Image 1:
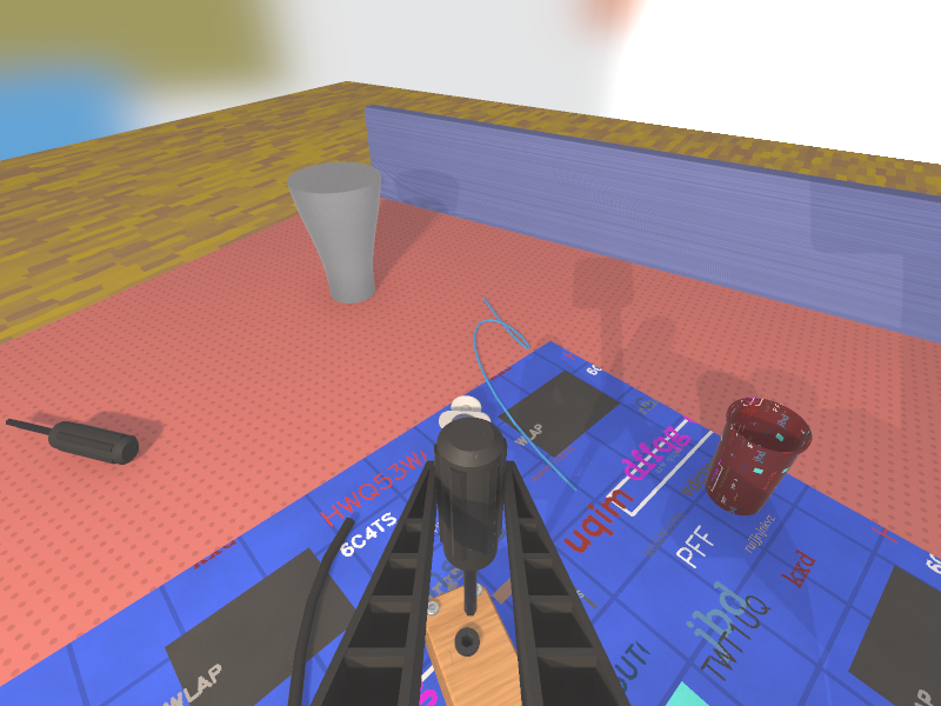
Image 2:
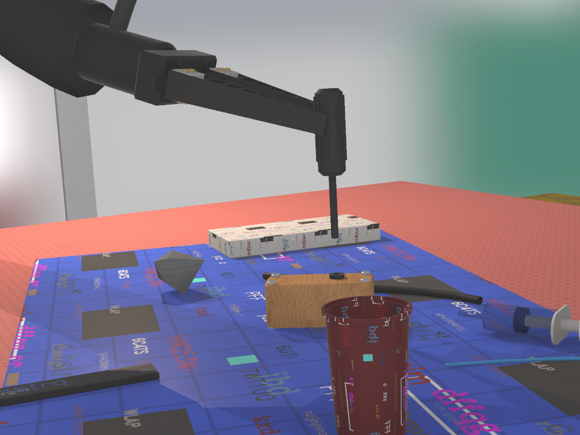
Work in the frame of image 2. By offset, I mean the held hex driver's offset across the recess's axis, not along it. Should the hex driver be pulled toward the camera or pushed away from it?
pushed
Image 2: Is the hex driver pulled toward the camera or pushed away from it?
pulled
